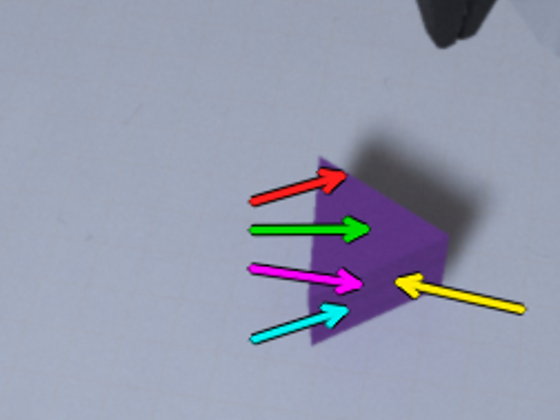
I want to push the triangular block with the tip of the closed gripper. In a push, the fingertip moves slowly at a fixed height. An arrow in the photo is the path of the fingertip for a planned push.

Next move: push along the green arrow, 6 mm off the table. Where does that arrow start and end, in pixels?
From (253, 230) to (364, 229)

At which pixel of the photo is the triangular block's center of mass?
(358, 255)

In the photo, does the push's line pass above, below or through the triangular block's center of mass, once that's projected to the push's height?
Above it

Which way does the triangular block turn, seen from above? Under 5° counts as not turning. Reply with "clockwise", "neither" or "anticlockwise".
clockwise
